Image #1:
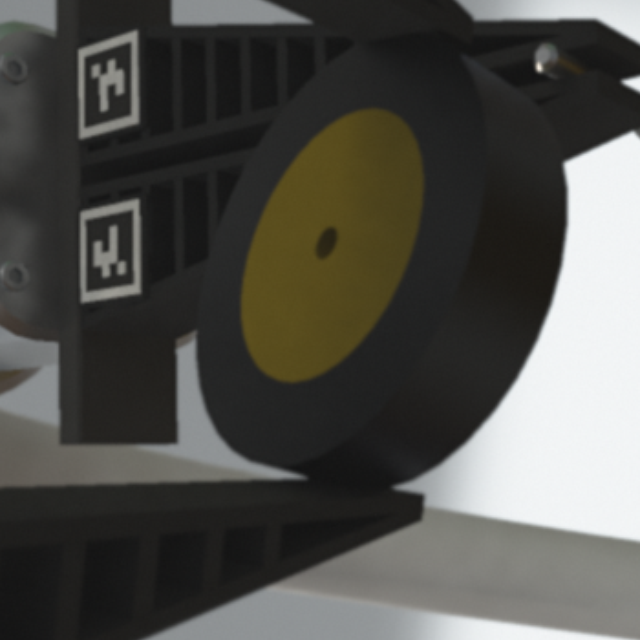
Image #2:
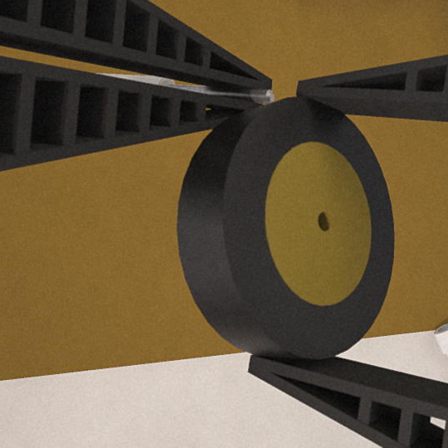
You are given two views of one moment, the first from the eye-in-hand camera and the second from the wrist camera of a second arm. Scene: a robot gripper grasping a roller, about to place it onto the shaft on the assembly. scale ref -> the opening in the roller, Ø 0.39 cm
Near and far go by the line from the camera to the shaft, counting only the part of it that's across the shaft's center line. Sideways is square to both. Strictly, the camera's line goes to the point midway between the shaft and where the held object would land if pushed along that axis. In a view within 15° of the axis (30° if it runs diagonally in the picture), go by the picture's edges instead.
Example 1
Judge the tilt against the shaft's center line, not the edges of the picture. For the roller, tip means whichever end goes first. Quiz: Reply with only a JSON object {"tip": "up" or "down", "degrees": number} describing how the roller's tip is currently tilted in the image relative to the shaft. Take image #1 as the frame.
{"tip": "down", "degrees": 7.7}
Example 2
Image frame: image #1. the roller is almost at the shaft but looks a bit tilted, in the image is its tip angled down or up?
its tip is angled down.
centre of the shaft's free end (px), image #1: (542, 55)
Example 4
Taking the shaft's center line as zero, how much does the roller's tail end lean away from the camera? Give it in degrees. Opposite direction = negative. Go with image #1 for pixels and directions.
18.9
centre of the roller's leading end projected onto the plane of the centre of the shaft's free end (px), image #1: (470, 293)
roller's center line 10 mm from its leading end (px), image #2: (313, 222)
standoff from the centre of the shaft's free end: 11.6 mm
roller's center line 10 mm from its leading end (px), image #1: (346, 252)
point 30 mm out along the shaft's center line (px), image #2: (390, 104)
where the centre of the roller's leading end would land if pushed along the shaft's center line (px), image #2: (232, 220)
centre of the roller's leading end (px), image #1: (414, 282)
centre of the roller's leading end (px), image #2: (278, 227)
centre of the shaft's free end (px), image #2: (272, 97)
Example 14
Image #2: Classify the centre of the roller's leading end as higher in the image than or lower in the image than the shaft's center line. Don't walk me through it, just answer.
lower
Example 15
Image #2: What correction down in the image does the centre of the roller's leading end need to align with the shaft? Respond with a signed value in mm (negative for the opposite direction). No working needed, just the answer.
-29.1
